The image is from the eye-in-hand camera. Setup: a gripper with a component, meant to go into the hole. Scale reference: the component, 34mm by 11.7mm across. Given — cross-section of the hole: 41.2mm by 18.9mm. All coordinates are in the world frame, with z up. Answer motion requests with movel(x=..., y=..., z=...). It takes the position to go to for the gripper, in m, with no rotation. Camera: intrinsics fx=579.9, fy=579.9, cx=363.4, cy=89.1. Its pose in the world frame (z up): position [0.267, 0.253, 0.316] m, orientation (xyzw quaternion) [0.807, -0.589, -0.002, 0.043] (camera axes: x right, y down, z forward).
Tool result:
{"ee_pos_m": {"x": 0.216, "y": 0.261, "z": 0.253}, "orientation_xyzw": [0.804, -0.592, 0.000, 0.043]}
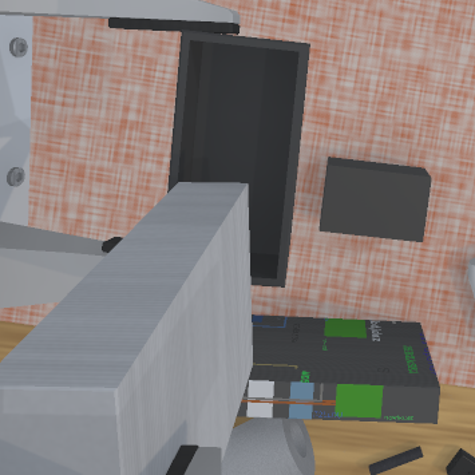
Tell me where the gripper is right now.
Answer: {"x": 0.216, "y": 0.261, "z": 0.253}
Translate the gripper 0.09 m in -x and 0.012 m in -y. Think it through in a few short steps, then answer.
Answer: Now at {"x": 0.216, "y": 0.261, "z": 0.253}
Move by {"x": -0.090, "y": -0.012, "z": 0.000}
x: 0.216 - 0.090 = 0.126
y: 0.261 - 0.012 = 0.249
z: 0.253 + 0.000 = 0.253
Final answer: movel(x=0.126, y=0.249, z=0.253)
